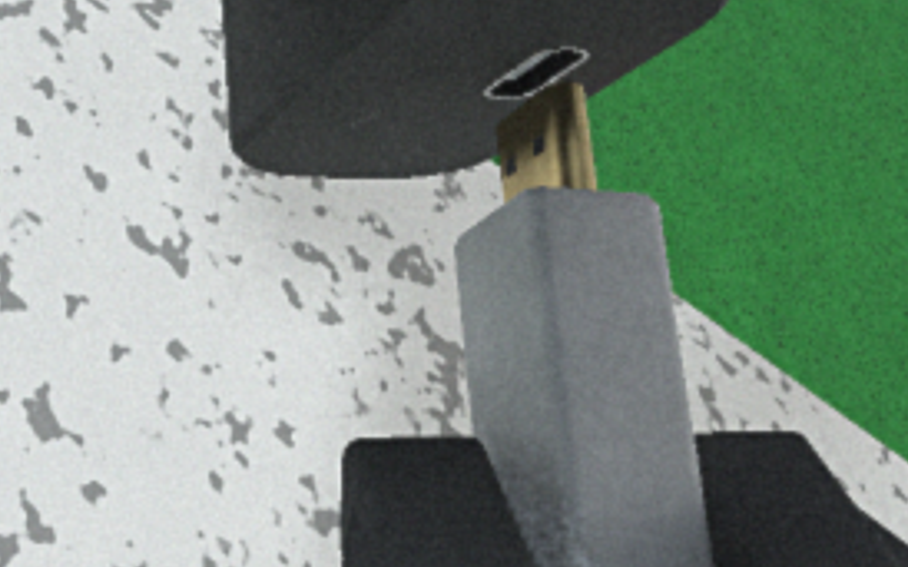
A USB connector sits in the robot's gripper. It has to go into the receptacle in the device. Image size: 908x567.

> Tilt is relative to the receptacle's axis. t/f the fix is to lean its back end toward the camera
false
